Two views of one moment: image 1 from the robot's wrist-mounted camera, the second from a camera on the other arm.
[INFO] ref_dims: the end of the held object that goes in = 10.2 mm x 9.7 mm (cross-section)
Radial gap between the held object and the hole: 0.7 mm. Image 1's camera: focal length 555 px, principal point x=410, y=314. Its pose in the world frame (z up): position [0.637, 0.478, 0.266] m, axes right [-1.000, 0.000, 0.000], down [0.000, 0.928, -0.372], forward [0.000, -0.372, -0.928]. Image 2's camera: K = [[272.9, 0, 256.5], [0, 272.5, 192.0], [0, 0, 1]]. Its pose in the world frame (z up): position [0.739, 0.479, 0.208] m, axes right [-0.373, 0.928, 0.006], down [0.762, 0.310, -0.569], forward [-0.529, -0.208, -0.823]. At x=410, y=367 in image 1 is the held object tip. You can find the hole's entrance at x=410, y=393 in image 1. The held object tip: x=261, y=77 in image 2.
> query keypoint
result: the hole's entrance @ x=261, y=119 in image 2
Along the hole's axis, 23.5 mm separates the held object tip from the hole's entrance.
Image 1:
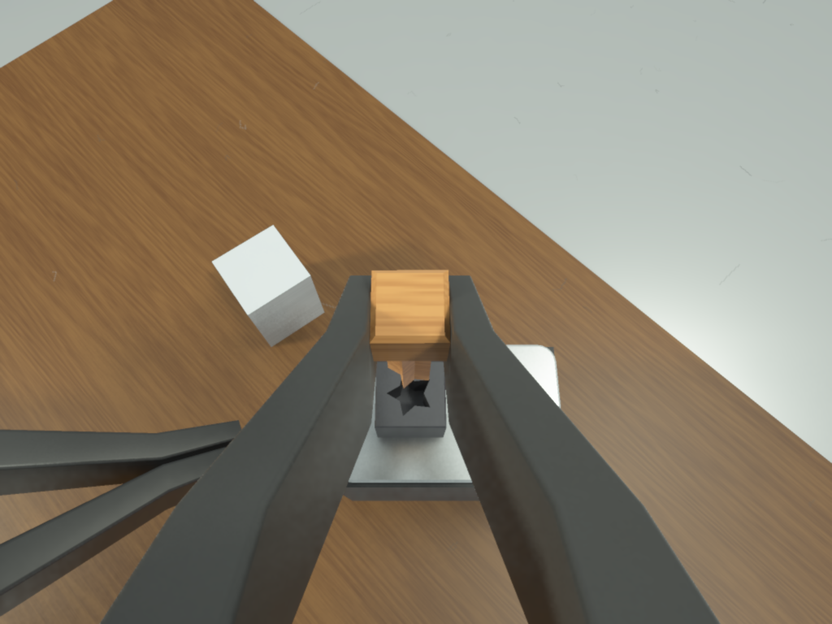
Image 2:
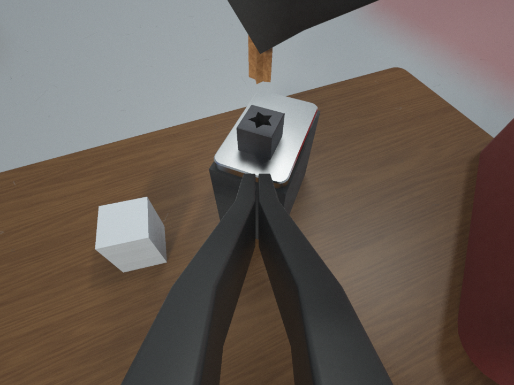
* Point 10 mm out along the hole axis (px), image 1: x=410, y=384
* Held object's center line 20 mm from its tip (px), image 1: x=410, y=340
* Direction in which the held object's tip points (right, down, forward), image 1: [0.00, 0.37, 0.93]
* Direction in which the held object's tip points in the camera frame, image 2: [-0.01, 0.56, 0.83]
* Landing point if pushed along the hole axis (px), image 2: x=260, y=119
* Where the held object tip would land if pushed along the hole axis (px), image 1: x=410, y=391
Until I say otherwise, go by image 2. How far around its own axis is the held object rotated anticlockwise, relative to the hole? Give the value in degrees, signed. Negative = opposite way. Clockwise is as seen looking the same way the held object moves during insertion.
0
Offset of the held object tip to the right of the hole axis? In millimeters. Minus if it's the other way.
-0.5
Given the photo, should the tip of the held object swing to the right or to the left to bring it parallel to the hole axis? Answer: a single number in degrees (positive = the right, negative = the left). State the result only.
0
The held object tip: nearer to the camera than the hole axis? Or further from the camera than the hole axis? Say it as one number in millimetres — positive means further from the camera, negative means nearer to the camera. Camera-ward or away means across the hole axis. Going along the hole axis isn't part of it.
0.2
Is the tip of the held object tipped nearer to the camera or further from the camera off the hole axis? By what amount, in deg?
0°
